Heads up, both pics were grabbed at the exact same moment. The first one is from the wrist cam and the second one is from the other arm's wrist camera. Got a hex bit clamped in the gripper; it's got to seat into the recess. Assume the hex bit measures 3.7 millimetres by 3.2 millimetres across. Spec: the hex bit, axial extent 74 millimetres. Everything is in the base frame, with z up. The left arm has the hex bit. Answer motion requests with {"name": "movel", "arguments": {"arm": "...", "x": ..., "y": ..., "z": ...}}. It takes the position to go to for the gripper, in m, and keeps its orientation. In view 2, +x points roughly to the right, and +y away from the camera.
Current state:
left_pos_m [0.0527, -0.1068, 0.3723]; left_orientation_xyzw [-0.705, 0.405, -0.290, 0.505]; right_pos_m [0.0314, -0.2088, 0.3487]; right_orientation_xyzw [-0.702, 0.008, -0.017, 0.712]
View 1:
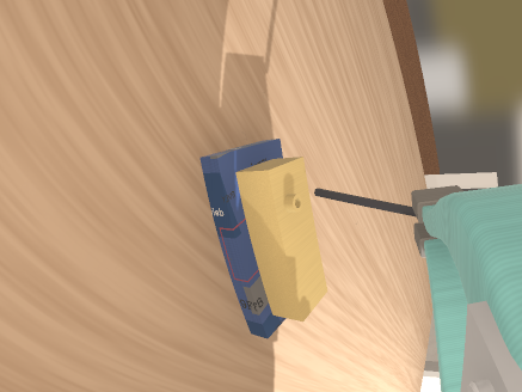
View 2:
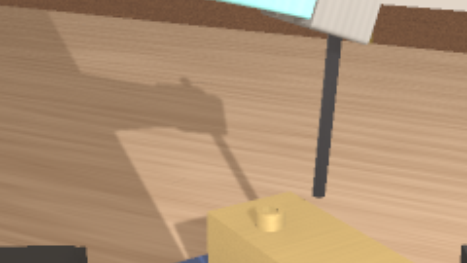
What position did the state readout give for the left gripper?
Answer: [0.0527, -0.1068, 0.3723]
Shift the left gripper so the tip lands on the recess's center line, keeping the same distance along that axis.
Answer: {"name": "movel", "arguments": {"arm": "left", "x": 0.0398, "y": -0.1148, "z": 0.3723}}
